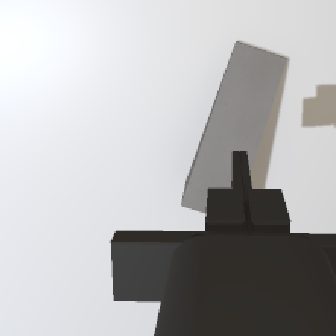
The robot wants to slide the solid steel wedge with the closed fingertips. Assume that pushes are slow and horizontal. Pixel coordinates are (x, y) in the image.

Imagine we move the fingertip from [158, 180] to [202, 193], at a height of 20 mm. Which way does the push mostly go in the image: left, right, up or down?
right

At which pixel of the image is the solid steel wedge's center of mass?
[227, 146]

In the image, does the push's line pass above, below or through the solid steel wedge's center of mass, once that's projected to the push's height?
Below it

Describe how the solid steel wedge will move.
It slides, and turns counterclockwise by about 15° (seen from above).
